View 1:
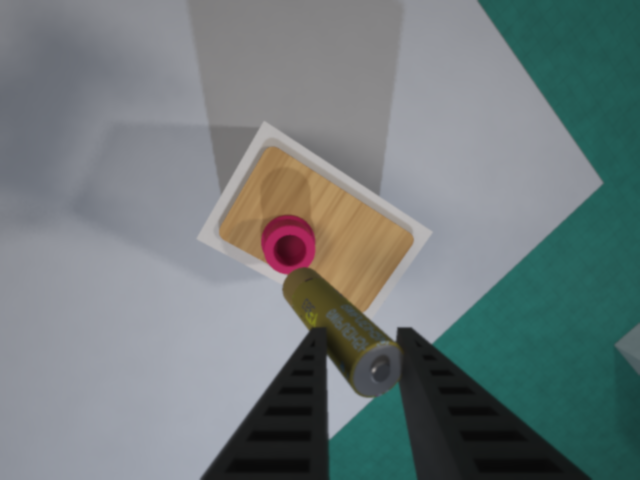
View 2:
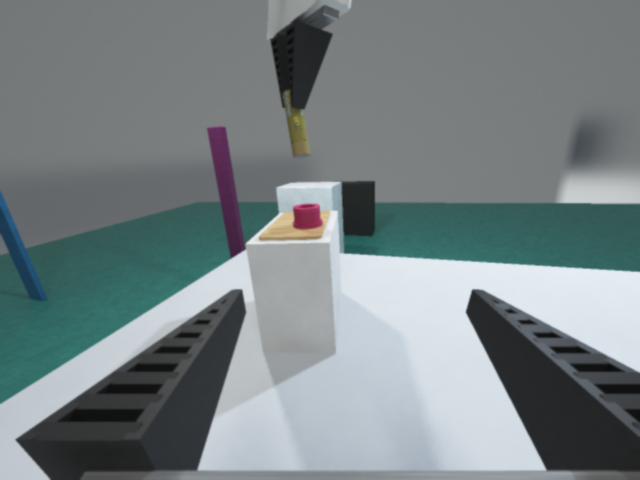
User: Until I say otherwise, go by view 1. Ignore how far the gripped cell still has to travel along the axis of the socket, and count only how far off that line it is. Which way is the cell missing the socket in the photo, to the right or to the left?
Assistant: It's missing it to the right.
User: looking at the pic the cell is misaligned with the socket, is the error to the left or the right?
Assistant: to the right
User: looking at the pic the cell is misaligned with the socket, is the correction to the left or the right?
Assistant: to the left
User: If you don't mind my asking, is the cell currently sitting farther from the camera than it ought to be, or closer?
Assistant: farther
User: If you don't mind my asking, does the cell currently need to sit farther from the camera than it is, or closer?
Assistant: closer
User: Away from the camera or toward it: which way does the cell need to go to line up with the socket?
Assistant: toward
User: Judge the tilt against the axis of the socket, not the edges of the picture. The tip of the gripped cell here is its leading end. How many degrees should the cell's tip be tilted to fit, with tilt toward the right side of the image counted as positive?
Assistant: 14.7°
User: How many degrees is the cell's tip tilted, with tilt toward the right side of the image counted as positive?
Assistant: -14.7°
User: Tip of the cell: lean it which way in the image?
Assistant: Right
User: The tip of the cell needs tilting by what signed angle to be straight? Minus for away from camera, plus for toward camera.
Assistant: -3.2°
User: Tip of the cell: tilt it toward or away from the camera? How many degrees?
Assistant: Away, 3.2°
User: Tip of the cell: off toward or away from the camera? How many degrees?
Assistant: Toward, 3.2°
